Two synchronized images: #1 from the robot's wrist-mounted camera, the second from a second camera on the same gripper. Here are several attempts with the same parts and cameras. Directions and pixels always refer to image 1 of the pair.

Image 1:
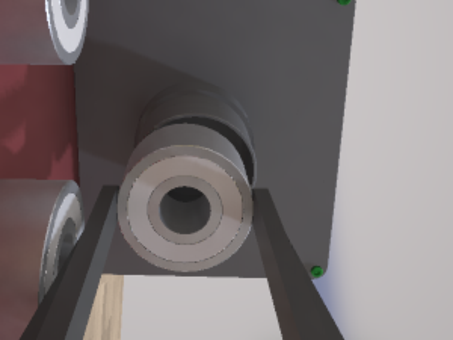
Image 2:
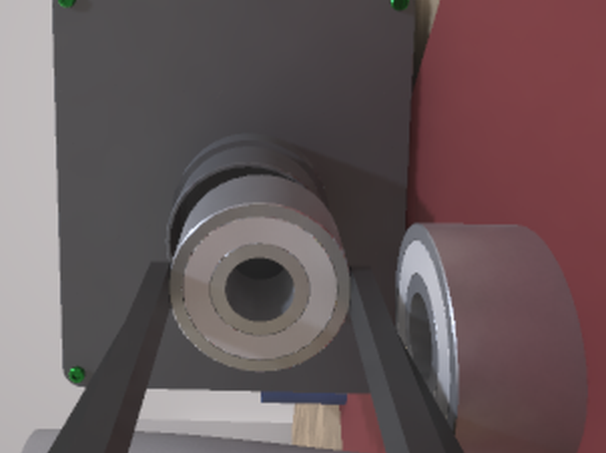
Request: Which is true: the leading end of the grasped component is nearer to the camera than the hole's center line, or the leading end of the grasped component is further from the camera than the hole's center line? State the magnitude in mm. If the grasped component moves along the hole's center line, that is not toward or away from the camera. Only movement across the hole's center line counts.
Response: 0.1 mm further

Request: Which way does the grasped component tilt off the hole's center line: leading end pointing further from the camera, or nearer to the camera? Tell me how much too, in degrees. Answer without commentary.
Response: 4 deg further
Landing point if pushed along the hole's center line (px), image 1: (185, 172)

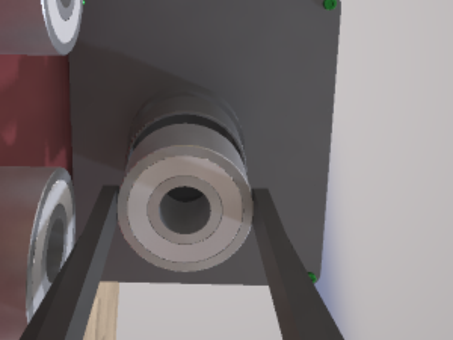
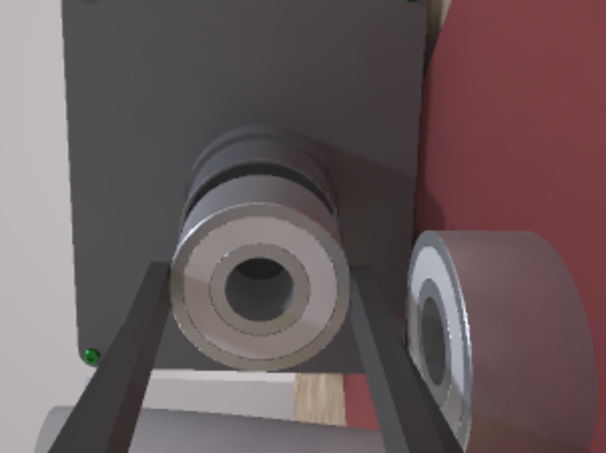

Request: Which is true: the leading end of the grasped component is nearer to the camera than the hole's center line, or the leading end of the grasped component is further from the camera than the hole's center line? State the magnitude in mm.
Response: 0.0 mm

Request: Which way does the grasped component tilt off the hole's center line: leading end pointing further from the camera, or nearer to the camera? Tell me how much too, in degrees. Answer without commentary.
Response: 0 deg
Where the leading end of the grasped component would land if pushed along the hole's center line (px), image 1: (185, 169)

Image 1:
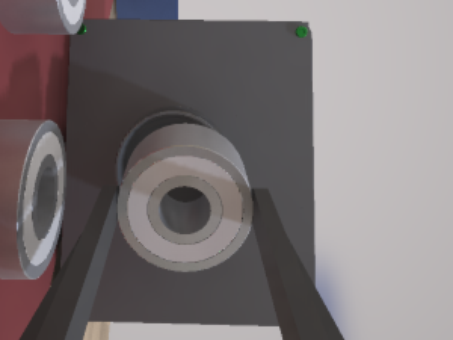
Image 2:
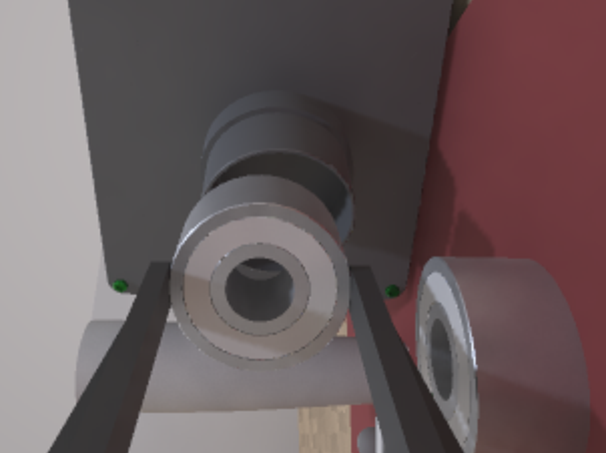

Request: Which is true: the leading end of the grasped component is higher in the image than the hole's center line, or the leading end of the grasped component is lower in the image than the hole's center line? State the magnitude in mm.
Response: 1.6 mm lower

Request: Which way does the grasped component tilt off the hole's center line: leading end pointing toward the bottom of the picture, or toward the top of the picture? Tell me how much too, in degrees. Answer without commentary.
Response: 16 deg up
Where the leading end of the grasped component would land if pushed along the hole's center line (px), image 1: (185, 173)
